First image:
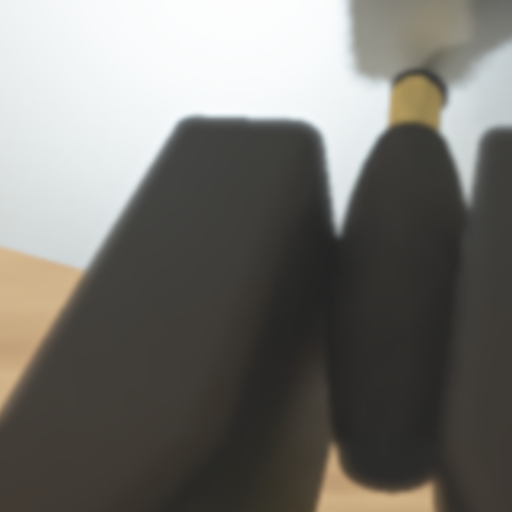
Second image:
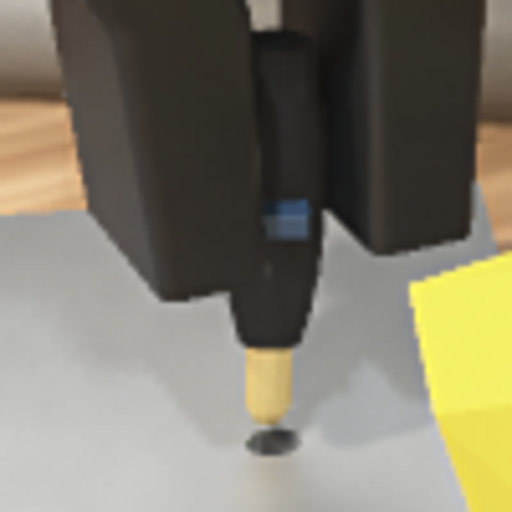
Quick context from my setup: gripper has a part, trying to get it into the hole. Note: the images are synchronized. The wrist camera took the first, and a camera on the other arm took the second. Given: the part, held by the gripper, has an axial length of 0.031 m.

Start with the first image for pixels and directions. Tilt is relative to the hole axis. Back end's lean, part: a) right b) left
a
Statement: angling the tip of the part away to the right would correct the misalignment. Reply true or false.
true
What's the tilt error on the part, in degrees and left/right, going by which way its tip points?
5° left
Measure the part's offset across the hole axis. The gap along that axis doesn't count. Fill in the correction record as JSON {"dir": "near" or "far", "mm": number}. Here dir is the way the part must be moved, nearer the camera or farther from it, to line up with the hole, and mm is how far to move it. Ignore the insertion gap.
{"dir": "far", "mm": 1.3}
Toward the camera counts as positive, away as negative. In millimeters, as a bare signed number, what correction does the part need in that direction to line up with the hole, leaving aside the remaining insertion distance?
-1.3
